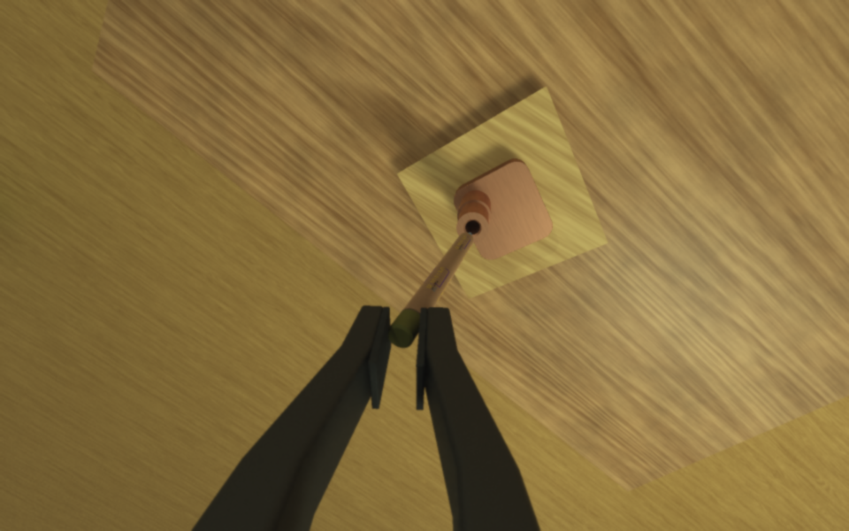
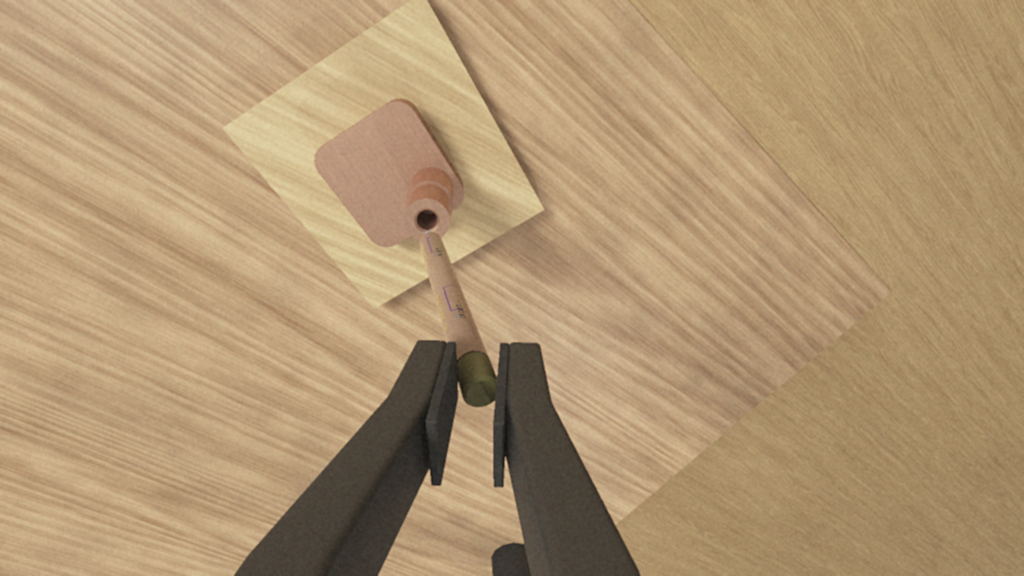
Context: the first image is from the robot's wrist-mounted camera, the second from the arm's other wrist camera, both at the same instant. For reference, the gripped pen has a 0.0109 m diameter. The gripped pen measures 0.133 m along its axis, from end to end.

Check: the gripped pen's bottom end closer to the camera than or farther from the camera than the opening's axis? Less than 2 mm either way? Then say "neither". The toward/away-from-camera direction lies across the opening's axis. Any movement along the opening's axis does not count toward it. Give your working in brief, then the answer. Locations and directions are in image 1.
Image 1: leading end at (470, 233), opening at (472, 228)
Image 2: leading end at (427, 231), opening at (426, 220)
Let g be the gap along the axis, d the offset away from image 1's camera, and s the offset to the right in image 1
s ≈ -0.8 mm
In image 1 it looks 3.7 mm out along the axis: 0.31 g + 0.95 d = 3.7
In image 2 it looks 5.3 mm out along the axis: 0.31 g - 0.94 d + 0.14 s = 5.3
Solving: g = 14.7 mm, d = -0.9 mm
Answer: neither
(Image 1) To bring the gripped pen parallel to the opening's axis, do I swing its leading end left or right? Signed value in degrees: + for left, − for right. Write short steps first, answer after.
Leading end at (470, 233)
50 mm back along its center line: (453, 258)
If it were straight, that would be at (466, 260)
The difference has a component of 13.5 px left
At about 1.69 px/mm, that's 13.5 / 1.69 = 8.0 mm
Its rear end leans asin(8.0 / 50) = 9° that way, so its leading end points right
Answer: 9
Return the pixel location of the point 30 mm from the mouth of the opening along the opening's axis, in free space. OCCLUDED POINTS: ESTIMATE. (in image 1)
(470, 241)
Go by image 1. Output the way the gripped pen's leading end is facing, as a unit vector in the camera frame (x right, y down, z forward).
[0.31, -0.39, 0.87]
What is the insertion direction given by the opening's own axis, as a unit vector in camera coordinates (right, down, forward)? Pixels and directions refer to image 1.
[0.16, -0.42, 0.89]
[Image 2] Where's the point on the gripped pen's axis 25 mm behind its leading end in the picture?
(433, 249)
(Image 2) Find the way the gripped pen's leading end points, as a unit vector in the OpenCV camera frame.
[-0.27, -0.44, 0.86]
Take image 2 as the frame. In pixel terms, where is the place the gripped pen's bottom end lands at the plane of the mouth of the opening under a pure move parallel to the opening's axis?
(428, 222)
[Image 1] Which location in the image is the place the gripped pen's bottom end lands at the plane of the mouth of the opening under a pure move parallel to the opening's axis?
(471, 226)
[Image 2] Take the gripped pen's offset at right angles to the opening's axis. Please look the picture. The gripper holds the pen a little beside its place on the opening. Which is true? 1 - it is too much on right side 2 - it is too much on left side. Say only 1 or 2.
1
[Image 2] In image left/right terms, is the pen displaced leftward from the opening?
No
